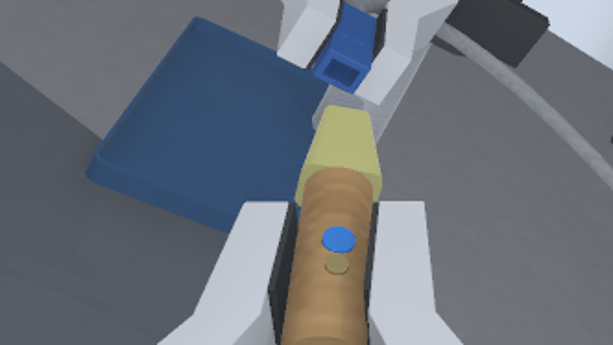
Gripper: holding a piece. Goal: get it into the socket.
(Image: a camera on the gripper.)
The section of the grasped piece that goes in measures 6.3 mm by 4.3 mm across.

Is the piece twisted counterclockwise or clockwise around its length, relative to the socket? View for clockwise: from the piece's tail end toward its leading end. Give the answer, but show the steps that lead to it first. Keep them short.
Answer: Across its leading end, its midline runs from (338, 97) to (355, 100)
Matched to the socket, that would run from (339, 95) to (354, 102)
So it's rolled about 17° counterclockwise
So: Counterclockwise

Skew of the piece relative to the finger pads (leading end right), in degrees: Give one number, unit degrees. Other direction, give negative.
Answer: -3

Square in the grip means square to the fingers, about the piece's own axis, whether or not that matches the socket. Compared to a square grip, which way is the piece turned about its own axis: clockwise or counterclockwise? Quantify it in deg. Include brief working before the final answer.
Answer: Across its leading end, its midline runs from (338, 97) to (355, 100)
Square in the fingers, that would run from (338, 99) to (355, 98)
So it's rolled about 15° clockwise
So: Clockwise, 15°

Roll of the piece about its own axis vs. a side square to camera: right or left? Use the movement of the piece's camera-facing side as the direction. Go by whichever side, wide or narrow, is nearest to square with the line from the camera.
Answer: Right

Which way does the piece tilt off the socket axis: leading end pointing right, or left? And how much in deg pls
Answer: Left, 2°

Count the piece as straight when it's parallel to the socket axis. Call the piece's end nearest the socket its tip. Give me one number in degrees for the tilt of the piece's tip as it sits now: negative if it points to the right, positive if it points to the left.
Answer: +2°
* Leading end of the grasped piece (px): (347, 99)
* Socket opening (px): (341, 73)
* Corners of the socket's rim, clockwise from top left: (332, 58), (360, 72), (349, 87), (322, 74)
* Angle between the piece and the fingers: 3°
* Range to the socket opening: 17.1 cm
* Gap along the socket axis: 10.3 mm
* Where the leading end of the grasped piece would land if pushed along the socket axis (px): (351, 72)
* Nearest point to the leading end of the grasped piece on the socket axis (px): (336, 100)
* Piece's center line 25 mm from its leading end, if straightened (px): (334, 179)
